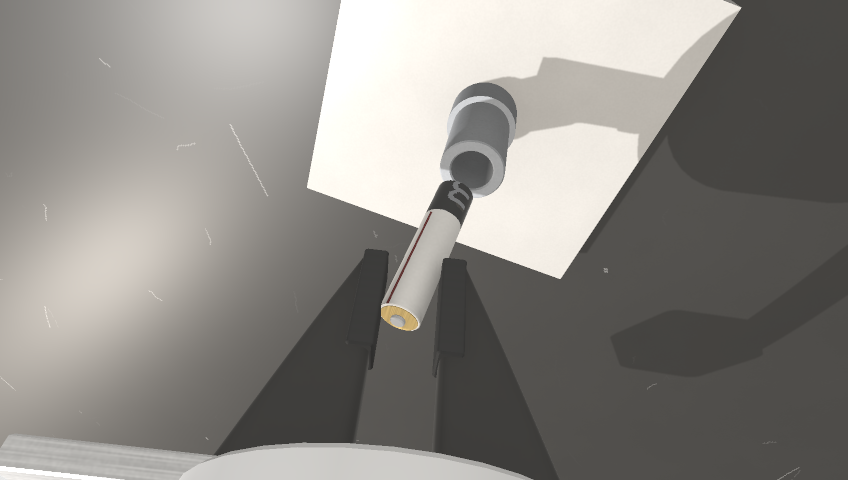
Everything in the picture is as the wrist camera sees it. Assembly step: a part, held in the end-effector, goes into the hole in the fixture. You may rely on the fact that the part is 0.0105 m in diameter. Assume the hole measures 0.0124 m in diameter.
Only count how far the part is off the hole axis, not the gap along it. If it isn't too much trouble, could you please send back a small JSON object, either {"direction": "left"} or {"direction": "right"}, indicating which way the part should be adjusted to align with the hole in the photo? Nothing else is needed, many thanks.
{"direction": "right"}
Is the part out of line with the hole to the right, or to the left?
left
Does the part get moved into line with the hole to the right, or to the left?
right
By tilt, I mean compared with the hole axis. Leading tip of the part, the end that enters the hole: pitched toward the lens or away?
Toward the lens
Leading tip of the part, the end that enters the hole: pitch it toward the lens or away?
Away
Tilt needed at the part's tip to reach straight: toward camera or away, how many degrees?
Away, 14°
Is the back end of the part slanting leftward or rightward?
It slants leftward.
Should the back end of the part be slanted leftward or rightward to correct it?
It should be slanted rightward.
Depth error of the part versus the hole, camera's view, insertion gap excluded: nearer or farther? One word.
farther
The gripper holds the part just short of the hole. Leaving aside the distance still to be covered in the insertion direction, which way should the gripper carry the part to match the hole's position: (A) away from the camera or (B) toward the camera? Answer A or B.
B
